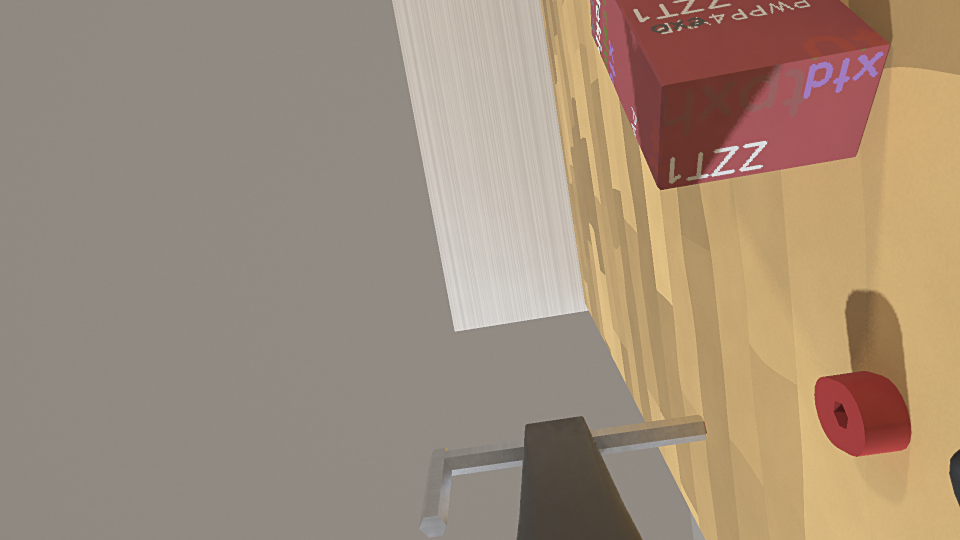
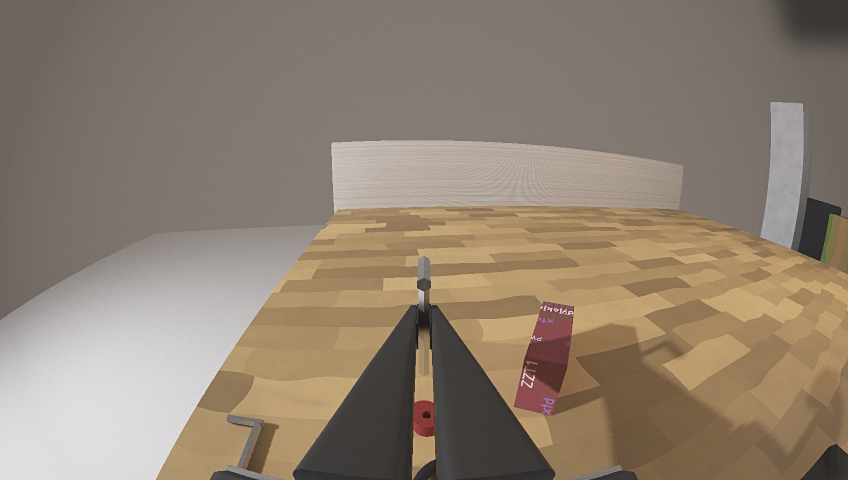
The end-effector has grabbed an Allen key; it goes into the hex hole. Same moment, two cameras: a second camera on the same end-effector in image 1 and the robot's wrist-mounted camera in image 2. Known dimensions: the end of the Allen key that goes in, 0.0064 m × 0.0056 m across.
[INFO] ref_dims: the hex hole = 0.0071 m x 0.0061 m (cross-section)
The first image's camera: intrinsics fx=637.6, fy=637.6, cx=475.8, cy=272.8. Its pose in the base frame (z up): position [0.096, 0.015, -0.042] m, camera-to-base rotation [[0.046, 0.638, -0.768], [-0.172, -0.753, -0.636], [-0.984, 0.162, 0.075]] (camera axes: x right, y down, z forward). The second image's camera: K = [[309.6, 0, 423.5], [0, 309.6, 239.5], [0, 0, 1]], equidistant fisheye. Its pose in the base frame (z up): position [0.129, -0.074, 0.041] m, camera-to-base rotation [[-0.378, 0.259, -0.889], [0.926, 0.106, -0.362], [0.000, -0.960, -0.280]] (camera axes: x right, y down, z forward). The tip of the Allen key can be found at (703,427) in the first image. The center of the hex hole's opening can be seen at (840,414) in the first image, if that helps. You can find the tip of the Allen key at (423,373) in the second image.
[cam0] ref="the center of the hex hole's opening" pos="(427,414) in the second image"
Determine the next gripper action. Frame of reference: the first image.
Turn the Allen key 18° counterclockwise, as seen from its rear end. Shift the Allen key 1.7 mm toward the bottom of the picture and 5.9 mm to the near side. Then slide it straight in.
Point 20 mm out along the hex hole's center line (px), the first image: (756,426)
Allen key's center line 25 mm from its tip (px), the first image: (605,441)
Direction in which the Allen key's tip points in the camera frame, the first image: [0.98, -0.16, -0.08]
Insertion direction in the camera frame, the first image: [0.98, -0.16, -0.08]
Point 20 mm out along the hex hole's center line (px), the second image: (427,392)
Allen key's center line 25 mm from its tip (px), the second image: (423,338)
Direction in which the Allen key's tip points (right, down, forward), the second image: [0.00, 0.96, 0.28]
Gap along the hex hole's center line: 30.9 mm
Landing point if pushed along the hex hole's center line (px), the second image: (423,408)
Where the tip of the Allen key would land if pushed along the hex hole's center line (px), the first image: (828,409)
